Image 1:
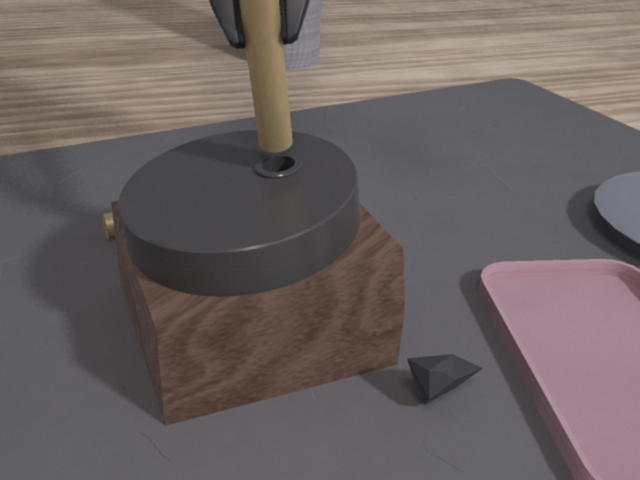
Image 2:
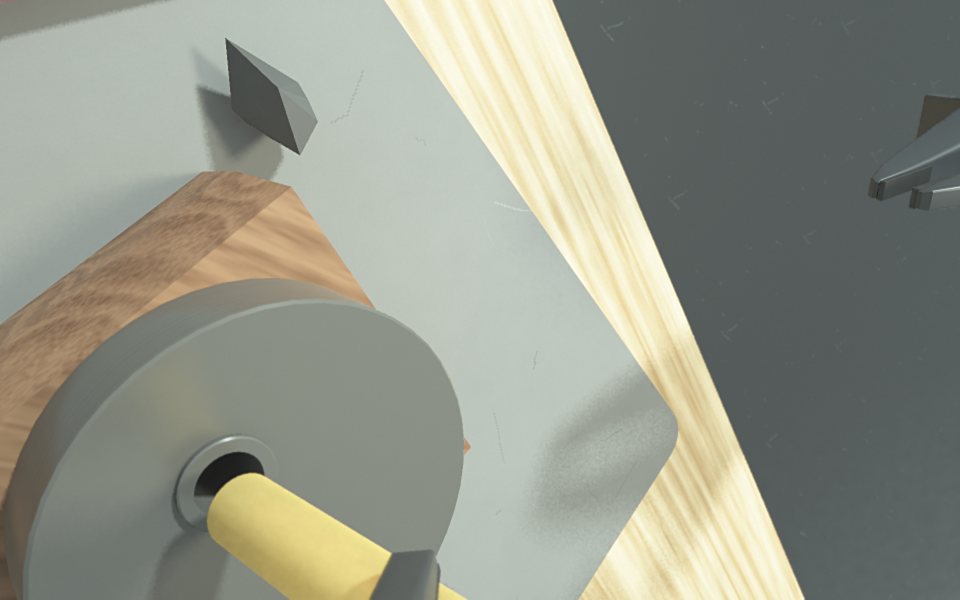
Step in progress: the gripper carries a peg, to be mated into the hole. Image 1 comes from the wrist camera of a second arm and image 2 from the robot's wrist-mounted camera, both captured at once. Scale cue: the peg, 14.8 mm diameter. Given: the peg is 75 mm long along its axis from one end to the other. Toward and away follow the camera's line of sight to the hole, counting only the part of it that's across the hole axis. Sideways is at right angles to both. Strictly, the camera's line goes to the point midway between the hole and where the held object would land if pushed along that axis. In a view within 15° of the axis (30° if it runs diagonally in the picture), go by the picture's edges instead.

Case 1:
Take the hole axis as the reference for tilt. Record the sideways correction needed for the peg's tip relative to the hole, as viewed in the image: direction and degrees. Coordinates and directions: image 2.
Right, 8°
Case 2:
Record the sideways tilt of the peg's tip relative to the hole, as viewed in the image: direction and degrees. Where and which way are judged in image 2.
Left, 8°
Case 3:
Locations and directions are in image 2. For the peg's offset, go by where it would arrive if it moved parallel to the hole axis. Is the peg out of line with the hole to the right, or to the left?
left
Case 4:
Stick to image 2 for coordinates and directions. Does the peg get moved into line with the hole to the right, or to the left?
right
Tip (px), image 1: (275, 142)
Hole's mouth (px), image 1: (278, 163)
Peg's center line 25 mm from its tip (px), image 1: (269, 92)
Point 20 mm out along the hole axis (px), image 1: (272, 122)
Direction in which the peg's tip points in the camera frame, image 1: [0.06, 0.74, 0.67]
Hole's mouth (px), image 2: (230, 485)
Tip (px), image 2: (242, 509)
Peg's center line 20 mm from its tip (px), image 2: (300, 549)
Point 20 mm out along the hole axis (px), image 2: (271, 530)
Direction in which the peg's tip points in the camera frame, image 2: [-0.74, -0.17, 0.65]
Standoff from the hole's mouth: 9.7 mm
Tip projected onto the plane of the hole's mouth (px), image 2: (223, 488)
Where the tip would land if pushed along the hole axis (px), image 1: (278, 162)
